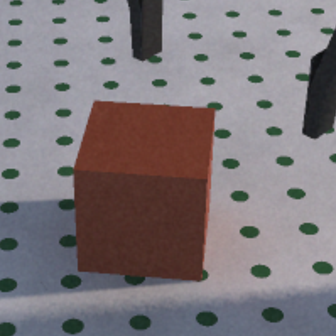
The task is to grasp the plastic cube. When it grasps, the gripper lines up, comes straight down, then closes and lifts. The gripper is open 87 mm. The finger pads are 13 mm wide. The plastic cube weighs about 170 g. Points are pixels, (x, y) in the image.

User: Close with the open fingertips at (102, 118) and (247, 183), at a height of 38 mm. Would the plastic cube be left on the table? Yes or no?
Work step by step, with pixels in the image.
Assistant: Way in: clear.
The fingers overlap it by 20 mm from their tips.
They meet a corner or a slope.
That's too steep for friction to hold.
Answer: Yes
